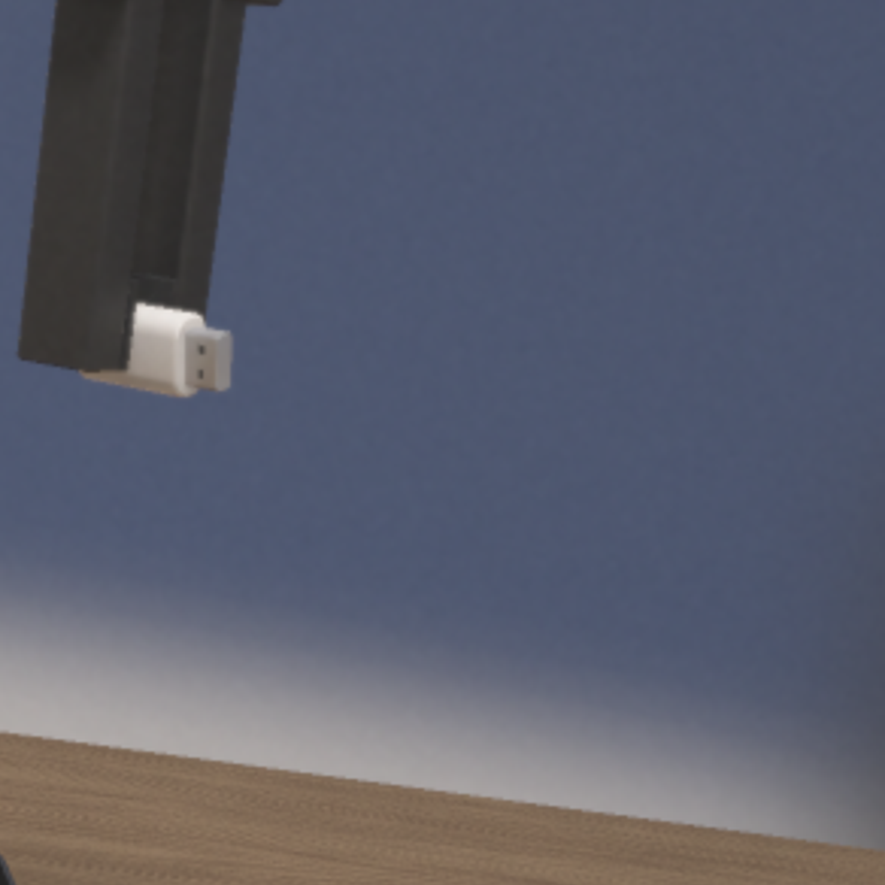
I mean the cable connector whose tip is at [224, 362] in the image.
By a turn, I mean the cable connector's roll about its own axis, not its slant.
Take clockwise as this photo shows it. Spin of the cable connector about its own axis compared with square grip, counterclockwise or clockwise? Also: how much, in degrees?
11.0° counterclockwise
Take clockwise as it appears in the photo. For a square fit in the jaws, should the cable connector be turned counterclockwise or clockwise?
clockwise
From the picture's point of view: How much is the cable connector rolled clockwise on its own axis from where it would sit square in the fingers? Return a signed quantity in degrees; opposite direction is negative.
-11.0
